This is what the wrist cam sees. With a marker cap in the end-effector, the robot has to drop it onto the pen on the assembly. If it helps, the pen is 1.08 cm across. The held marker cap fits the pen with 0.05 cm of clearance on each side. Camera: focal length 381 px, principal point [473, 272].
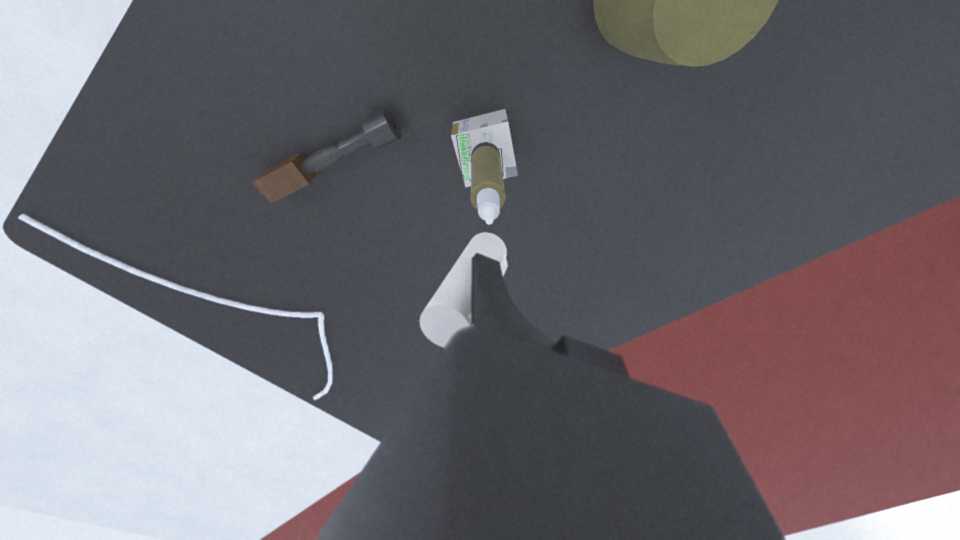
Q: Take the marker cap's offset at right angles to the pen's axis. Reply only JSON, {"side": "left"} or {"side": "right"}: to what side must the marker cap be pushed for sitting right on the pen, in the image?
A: {"side": "right"}

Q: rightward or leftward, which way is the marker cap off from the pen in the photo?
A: leftward

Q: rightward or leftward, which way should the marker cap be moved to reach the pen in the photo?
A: rightward

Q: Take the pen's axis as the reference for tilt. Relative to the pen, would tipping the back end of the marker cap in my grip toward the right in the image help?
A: Yes

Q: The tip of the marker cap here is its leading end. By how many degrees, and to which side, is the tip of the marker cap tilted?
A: 15° to the right

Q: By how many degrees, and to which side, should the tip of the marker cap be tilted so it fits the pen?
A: 15° to the left

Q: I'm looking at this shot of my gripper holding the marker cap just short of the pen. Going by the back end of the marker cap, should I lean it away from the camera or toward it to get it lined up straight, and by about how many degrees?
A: Away from the camera, 9°

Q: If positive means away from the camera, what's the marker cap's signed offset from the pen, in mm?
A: +1 mm
